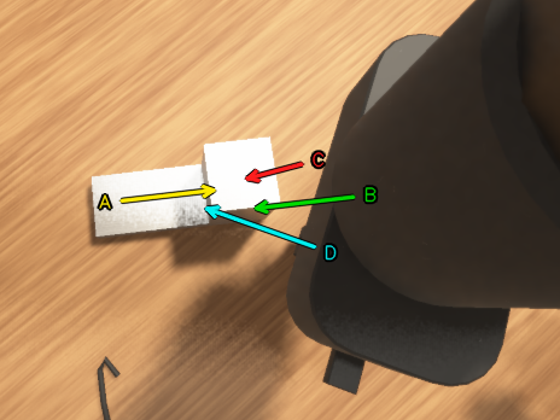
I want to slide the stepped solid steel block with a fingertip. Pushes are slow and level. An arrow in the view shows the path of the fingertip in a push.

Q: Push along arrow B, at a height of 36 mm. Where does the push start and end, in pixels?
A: From (353, 196) to (256, 208)

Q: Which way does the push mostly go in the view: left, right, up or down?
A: left

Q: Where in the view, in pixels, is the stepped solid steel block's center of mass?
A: (211, 189)

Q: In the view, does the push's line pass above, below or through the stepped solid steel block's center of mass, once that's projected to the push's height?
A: Below it

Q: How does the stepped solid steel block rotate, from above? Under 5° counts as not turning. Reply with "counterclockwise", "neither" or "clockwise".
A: clockwise
